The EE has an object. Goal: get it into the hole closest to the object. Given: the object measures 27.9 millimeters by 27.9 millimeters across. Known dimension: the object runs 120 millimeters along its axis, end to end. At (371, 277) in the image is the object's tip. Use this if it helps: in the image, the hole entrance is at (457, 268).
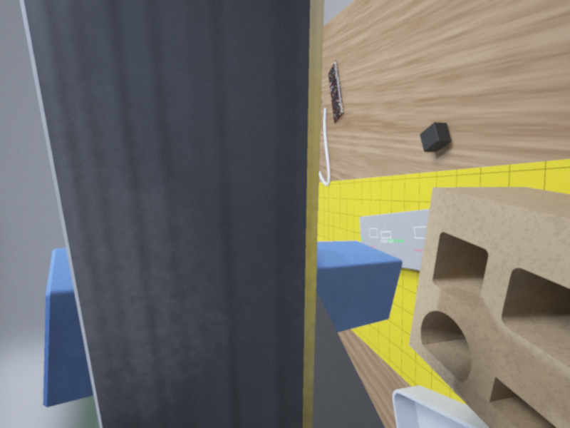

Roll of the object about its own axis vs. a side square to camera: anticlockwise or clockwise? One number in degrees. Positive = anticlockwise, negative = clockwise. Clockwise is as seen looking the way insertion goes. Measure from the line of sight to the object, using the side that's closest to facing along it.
-29
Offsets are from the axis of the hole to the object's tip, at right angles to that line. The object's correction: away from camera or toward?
Away from the camera.
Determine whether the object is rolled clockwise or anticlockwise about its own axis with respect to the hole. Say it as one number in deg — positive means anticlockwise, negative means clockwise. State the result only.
0
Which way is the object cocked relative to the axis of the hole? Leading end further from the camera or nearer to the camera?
Further
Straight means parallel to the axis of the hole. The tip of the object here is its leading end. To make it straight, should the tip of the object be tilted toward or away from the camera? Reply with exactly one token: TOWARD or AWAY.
TOWARD
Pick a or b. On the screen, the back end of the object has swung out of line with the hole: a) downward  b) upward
a
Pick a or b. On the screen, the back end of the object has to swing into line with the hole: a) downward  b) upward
b
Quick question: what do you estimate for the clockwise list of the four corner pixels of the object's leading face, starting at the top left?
(356, 241), (402, 261), (388, 318), (345, 291)
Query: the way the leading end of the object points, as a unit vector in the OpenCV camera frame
[0.82, 0.03, 0.57]
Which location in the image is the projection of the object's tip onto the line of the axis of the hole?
(369, 275)
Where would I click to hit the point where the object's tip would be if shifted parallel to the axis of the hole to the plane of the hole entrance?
(460, 270)
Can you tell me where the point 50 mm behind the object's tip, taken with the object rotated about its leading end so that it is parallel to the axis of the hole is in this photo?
(265, 286)
